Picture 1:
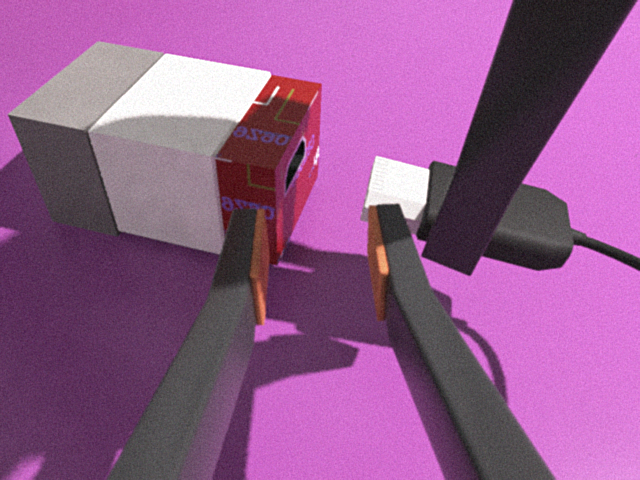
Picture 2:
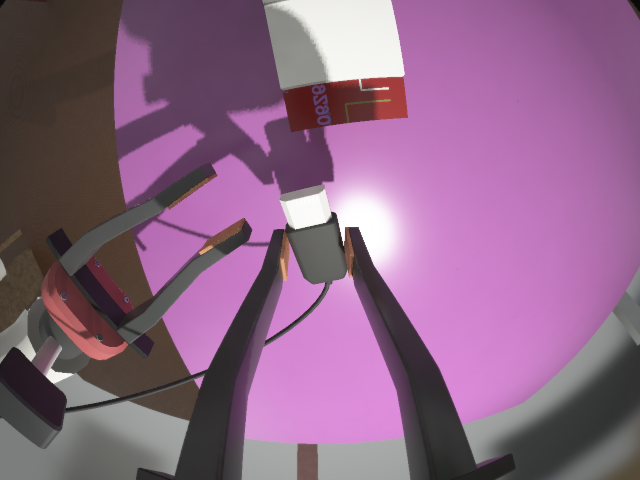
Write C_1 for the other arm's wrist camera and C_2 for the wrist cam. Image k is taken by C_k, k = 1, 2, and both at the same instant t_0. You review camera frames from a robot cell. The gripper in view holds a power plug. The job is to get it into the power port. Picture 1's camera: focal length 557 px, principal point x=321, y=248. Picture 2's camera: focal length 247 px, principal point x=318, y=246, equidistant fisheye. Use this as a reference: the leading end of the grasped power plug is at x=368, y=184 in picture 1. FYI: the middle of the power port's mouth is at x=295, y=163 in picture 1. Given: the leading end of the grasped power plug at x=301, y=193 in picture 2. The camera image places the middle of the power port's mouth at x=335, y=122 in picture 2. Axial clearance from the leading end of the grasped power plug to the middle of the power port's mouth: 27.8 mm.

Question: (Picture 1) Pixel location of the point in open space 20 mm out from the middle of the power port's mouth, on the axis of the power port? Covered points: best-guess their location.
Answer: x=354, y=174
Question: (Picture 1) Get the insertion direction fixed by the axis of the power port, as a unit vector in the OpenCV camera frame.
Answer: [-0.96, -0.22, 0.16]
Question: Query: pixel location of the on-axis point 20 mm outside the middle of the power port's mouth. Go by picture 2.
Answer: x=341, y=162
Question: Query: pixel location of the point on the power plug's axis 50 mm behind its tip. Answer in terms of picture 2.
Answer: x=325, y=269
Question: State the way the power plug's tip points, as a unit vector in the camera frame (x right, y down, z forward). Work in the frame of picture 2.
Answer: [-0.23, -0.75, -0.62]
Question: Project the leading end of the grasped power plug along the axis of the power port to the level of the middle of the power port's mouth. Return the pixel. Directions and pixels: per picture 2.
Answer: x=289, y=133
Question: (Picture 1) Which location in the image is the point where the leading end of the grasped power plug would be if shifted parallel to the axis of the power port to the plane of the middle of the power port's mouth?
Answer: x=274, y=164
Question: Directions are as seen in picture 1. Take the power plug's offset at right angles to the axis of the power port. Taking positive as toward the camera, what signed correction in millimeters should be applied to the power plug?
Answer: -25.1 mm
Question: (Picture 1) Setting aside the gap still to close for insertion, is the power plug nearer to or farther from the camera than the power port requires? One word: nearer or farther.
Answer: nearer
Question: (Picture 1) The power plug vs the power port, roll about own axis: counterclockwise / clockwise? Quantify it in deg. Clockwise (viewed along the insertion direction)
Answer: 0°
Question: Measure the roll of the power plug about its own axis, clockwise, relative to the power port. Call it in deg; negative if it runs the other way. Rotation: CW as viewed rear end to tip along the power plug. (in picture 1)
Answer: 0
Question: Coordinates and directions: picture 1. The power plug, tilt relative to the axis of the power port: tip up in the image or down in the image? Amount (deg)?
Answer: up, 3°
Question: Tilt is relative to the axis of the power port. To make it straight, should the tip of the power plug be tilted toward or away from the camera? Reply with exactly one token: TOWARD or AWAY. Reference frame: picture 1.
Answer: AWAY
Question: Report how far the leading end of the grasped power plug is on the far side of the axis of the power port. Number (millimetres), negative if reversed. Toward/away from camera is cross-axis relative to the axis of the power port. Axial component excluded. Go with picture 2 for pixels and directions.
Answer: -14.1
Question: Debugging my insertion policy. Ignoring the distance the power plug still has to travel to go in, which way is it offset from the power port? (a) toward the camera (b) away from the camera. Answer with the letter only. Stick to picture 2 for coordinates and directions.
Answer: a
